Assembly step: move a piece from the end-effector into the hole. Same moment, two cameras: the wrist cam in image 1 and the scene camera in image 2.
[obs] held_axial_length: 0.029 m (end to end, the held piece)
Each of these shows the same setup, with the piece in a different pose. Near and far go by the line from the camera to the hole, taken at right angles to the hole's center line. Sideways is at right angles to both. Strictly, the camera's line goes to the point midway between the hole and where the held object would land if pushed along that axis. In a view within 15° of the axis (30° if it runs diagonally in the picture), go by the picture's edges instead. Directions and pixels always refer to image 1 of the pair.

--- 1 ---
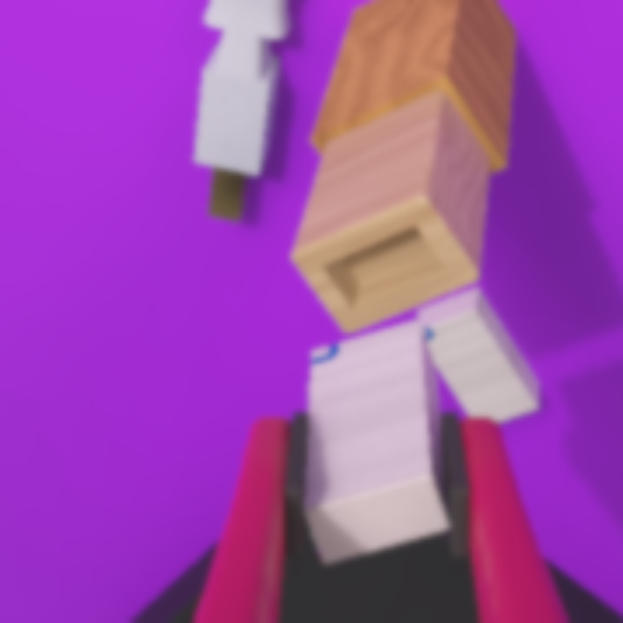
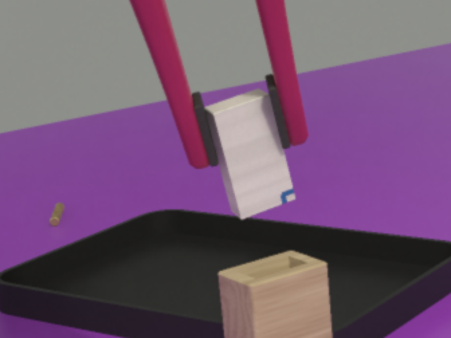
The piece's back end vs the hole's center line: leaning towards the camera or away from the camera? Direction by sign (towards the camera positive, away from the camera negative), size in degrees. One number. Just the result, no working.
+8
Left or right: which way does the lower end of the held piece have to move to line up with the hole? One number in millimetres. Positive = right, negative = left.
-1.1
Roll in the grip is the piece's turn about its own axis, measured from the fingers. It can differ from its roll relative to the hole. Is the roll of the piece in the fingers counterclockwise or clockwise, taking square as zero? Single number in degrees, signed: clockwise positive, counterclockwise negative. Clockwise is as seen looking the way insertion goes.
-18
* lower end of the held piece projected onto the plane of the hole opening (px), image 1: x=389, y=277

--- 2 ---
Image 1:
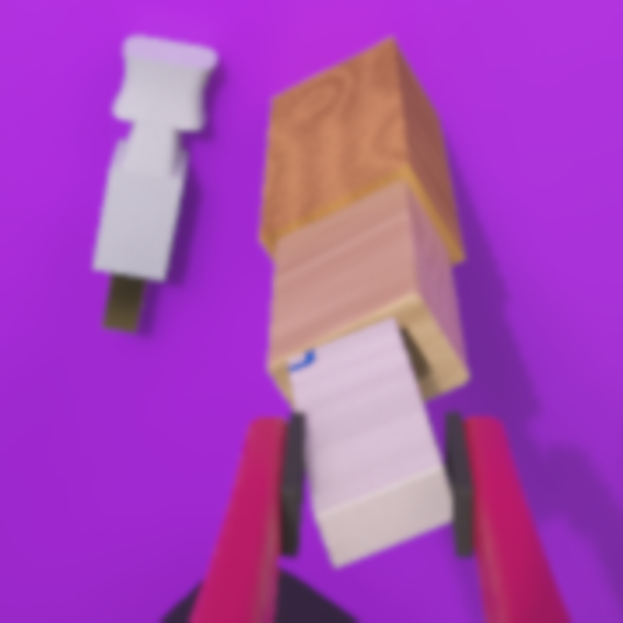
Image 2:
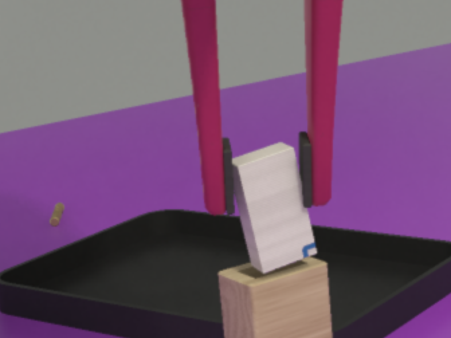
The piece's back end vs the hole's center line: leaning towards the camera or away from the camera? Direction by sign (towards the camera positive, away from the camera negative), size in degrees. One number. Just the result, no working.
+3
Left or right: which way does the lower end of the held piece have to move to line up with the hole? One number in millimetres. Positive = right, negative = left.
+2.6
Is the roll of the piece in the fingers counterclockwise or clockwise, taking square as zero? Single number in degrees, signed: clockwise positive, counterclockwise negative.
-18
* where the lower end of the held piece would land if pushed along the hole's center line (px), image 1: x=348, y=344

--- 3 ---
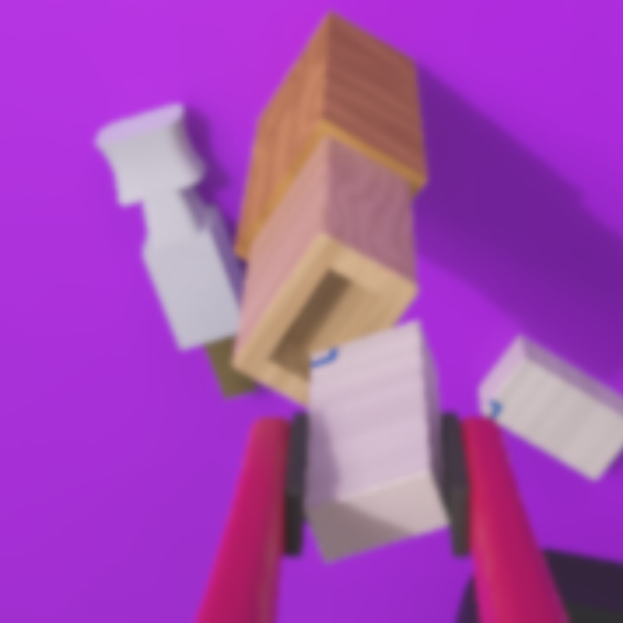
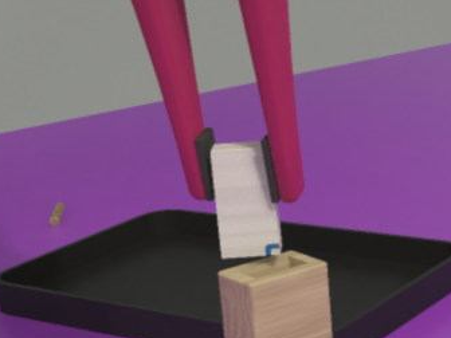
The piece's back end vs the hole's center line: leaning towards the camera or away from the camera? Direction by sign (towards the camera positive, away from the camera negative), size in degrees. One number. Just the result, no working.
+1
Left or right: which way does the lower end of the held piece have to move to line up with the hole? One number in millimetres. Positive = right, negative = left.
-6.7
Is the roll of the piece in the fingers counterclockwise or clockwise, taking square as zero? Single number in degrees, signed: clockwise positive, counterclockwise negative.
-20
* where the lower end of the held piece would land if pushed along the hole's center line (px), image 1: x=374, y=347

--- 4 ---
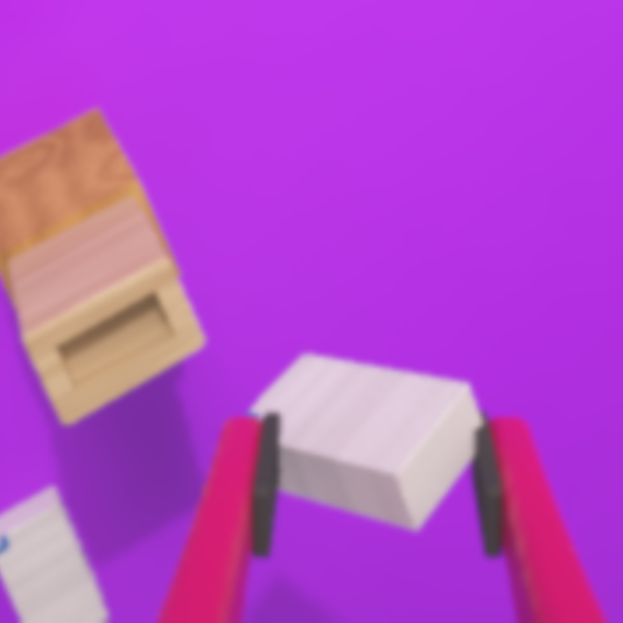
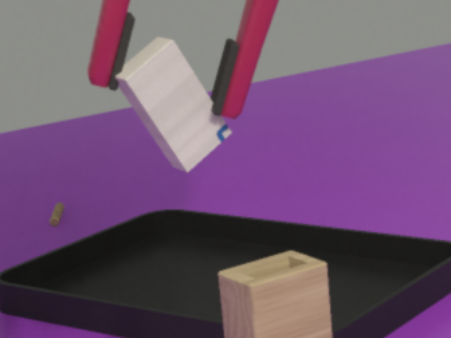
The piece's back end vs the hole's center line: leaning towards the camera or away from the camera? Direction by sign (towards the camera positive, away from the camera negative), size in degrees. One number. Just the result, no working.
+1
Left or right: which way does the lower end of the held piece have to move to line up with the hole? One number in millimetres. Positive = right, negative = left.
-15.2
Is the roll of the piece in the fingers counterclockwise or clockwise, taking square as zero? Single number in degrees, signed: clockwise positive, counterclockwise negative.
-30
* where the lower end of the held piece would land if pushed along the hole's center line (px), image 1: x=215, y=308

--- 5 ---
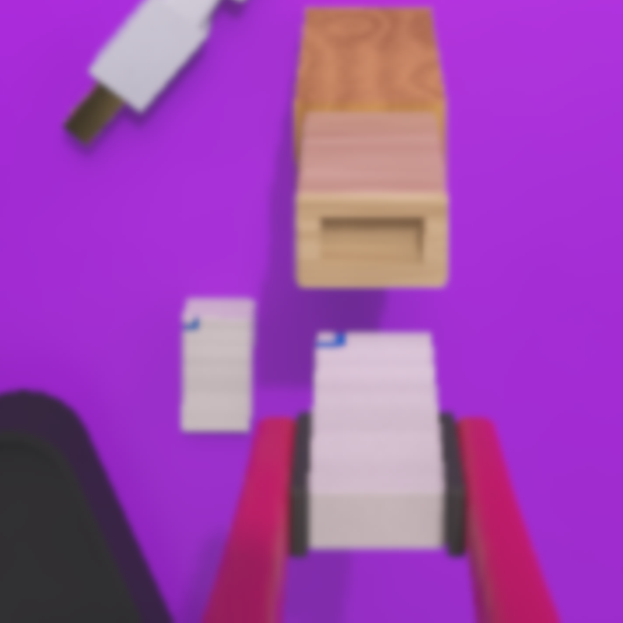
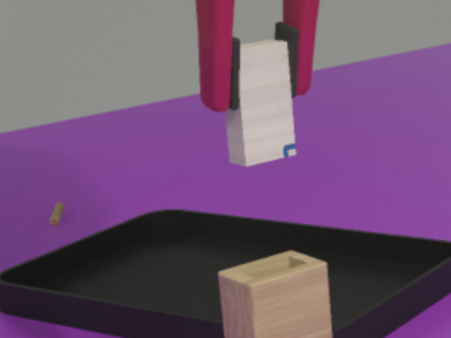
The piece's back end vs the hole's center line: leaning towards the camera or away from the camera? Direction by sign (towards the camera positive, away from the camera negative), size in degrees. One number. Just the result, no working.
0
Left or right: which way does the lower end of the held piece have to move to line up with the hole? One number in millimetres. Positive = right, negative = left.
0.0
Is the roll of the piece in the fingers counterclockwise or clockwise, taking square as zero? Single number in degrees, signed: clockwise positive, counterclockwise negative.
0
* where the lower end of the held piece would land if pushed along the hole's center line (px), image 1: x=371, y=242

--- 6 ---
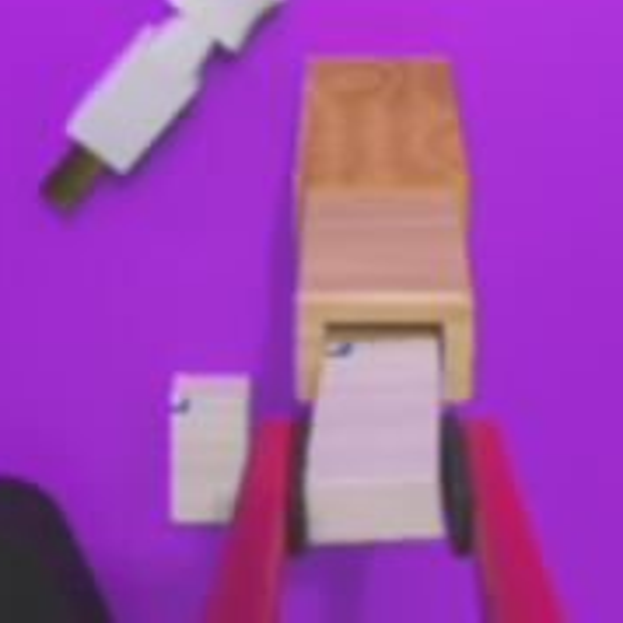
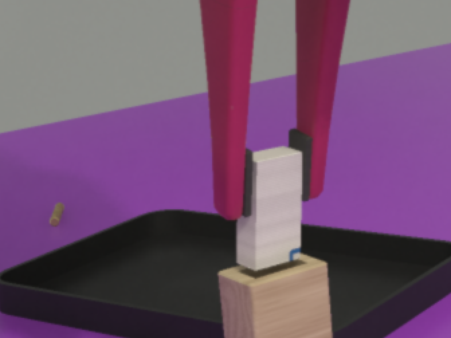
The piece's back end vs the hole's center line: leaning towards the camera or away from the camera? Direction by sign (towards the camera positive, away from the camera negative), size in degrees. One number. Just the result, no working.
+5
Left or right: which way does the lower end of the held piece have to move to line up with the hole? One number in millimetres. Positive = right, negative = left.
+0.1
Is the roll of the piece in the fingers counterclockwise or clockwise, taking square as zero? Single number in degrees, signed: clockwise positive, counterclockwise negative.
-6
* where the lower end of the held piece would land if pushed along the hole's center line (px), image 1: x=383, y=360
